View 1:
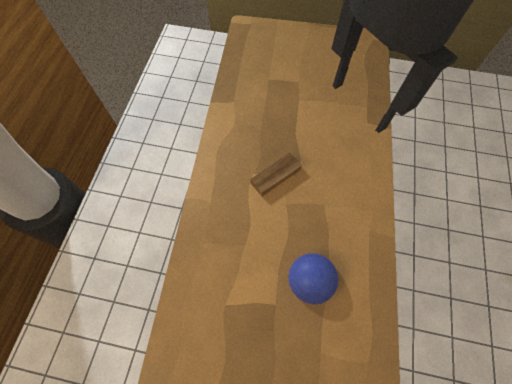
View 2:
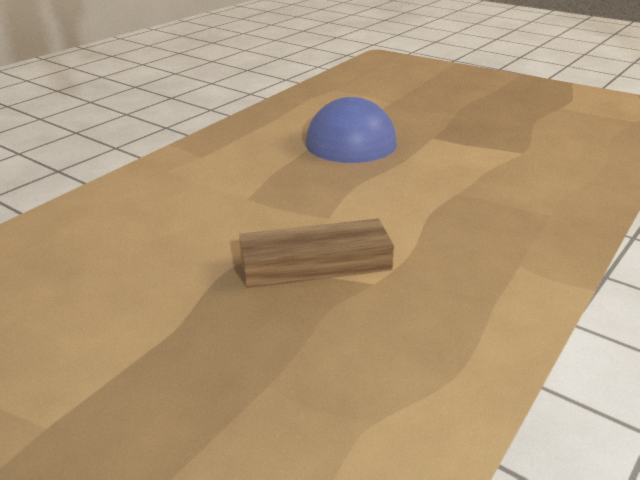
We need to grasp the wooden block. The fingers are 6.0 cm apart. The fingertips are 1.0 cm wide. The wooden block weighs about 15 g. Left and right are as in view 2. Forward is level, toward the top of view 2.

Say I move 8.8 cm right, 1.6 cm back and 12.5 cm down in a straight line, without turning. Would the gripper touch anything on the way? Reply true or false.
false
